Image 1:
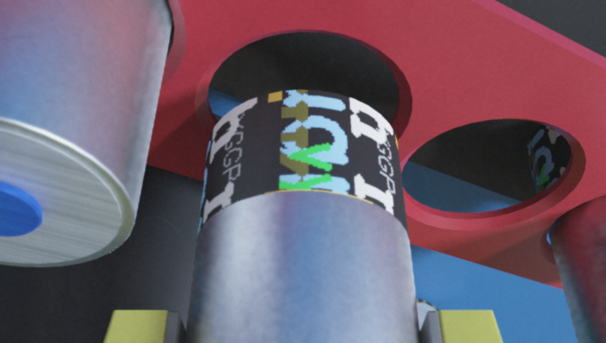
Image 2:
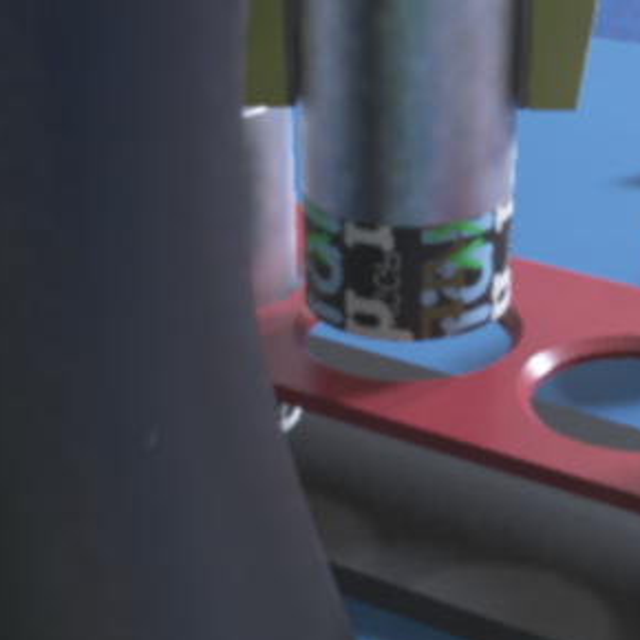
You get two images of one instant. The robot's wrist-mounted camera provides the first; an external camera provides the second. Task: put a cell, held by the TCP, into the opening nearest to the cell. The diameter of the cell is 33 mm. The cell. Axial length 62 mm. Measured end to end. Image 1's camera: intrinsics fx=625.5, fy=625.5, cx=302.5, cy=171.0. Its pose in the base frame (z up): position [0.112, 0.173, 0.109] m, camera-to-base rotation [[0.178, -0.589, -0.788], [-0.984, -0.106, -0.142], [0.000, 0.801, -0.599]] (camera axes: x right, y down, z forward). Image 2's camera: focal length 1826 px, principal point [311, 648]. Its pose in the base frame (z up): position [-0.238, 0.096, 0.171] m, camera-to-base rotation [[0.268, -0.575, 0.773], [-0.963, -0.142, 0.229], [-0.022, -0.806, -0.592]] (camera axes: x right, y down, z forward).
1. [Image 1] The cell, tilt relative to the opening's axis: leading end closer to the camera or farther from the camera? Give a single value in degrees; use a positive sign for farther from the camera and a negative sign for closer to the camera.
0
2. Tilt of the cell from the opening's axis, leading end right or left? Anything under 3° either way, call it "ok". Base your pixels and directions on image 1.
ok
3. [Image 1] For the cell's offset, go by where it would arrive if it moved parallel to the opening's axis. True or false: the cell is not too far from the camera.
False
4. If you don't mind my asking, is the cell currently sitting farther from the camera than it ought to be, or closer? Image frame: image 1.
farther
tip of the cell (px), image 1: [302, 154]
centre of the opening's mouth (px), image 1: [303, 113]
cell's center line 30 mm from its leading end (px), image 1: [302, 315]
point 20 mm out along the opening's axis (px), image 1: [303, 207]
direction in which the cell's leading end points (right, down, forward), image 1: [0.00, -0.80, 0.60]
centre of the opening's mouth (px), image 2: [407, 326]
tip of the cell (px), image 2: [406, 297]
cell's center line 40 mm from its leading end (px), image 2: [408, 50]
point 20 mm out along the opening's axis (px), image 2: [408, 211]
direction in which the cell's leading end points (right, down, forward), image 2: [0.02, 0.81, 0.59]
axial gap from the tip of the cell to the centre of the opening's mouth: 0.67 cm
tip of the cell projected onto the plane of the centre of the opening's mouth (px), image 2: [405, 334]
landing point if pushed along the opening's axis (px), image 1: [302, 125]
